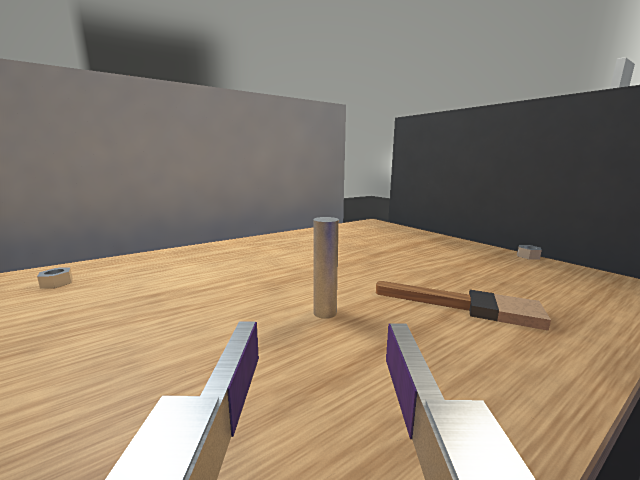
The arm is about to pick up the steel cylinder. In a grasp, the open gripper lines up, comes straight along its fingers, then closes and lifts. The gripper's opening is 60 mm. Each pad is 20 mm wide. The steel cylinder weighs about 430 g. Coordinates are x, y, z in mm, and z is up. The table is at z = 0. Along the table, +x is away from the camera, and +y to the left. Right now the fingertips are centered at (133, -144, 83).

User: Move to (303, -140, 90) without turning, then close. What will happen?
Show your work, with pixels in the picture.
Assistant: Open fingertips: (287, 236) and (347, 236)
Their height above the table: 90 mm
Way in: clear.
The fingers overlap it by 3 mm from their tips.
They only catch its edge, so the first finger pushes it aside.
Answer: A finger catches its edge, and pushes it aside.
